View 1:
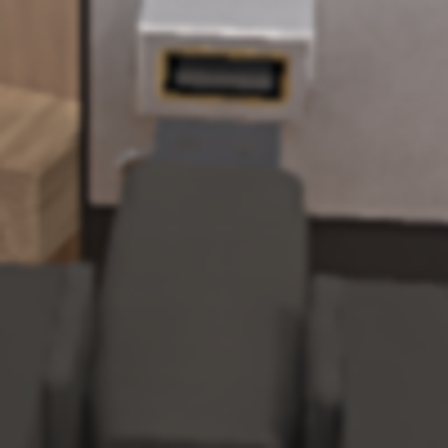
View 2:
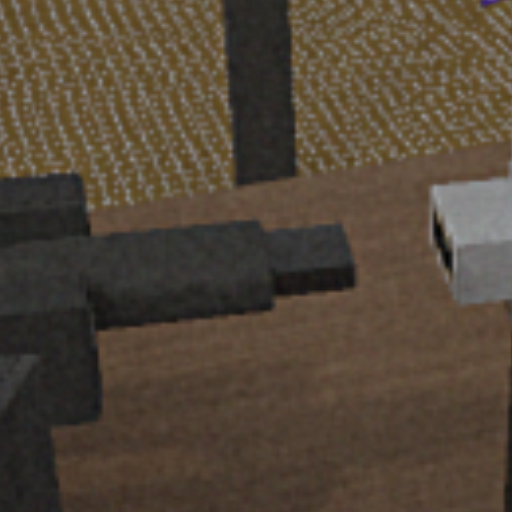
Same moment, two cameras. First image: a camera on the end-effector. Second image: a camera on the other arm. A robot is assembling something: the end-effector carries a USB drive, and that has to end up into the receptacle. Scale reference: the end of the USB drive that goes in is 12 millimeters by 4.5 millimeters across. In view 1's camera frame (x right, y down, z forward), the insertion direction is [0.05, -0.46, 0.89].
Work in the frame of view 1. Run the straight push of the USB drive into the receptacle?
Yes. It's lined up and straight, so push it straight in.
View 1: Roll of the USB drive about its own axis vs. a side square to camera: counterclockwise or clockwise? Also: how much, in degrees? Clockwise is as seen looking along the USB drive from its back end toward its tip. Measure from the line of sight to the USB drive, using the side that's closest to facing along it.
2.2° counterclockwise
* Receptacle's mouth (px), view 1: (223, 76)
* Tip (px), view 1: (218, 139)
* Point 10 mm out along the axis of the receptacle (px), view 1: (220, 119)
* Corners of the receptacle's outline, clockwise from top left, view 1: (163, 50), (286, 57), (283, 101), (162, 95)
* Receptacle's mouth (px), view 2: (442, 244)
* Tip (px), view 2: (349, 255)
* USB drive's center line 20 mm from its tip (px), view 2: (211, 269)
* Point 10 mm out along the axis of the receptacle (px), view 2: (377, 251)
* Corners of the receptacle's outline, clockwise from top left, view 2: (434, 208), (452, 251), (452, 281), (433, 237)
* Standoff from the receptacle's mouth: 14.1 mm
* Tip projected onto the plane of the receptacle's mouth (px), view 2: (442, 245)
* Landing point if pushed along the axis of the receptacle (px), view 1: (223, 77)
